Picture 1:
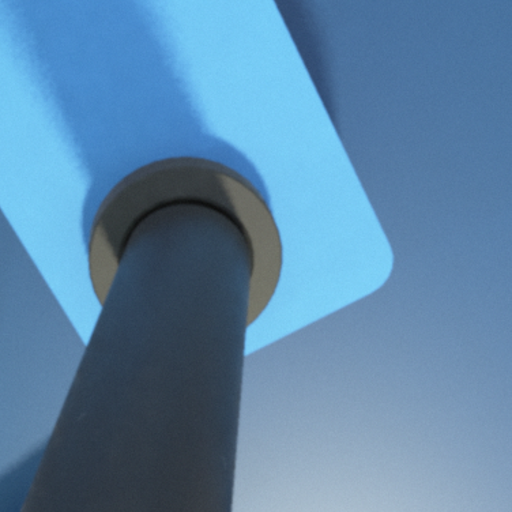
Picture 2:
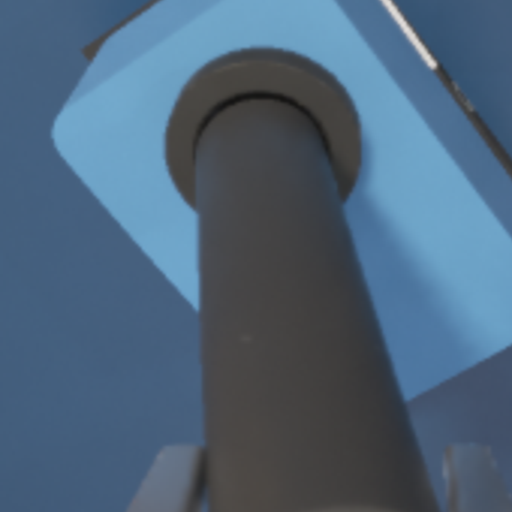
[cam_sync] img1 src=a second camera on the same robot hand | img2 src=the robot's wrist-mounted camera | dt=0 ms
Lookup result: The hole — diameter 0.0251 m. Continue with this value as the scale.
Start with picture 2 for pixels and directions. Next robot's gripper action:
Tilt the gripped piece's rear end 8° left and 5° away from the camera, pivoting on its tip. Then push it straight in.
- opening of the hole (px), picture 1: x=186, y=261
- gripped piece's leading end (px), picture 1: x=187, y=265
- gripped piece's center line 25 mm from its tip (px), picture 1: x=174, y=318
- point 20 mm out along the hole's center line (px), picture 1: x=194, y=299
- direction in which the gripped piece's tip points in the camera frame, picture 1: [0.09, -0.38, 0.92]
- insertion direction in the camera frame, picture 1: [-0.07, -0.35, 0.93]
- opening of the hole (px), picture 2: x=262, y=154
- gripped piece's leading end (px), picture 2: x=260, y=159
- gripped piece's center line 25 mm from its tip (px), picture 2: x=270, y=219
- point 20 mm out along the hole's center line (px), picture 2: x=252, y=205
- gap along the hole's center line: 2.1 mm
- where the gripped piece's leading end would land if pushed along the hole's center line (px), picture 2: x=261, y=154
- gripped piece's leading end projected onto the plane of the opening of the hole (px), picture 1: x=186, y=261
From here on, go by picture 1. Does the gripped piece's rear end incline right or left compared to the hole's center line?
left
